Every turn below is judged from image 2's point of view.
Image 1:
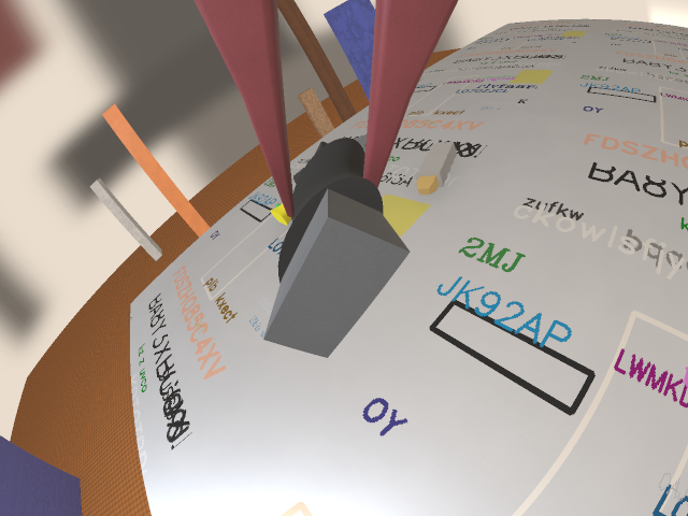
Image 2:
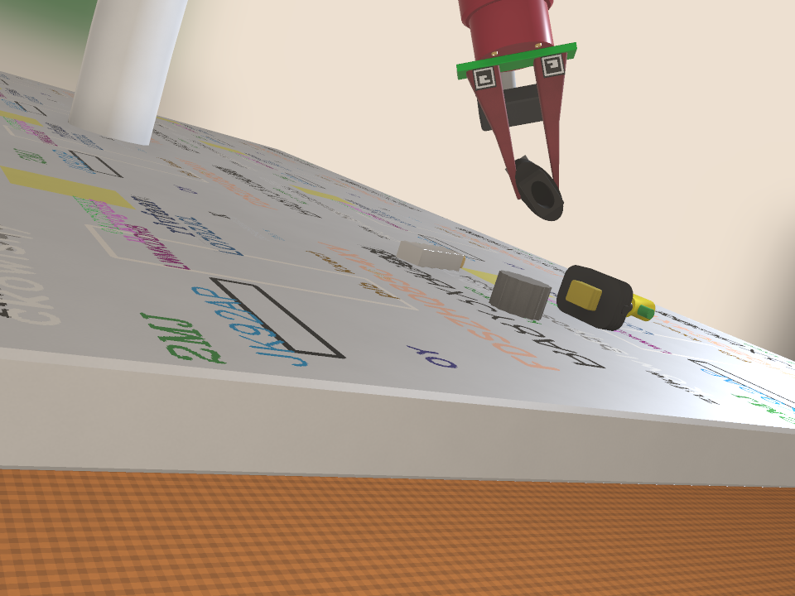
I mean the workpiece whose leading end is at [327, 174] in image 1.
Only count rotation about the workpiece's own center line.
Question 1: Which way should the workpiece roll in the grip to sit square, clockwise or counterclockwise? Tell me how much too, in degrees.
clockwise, 26 deg
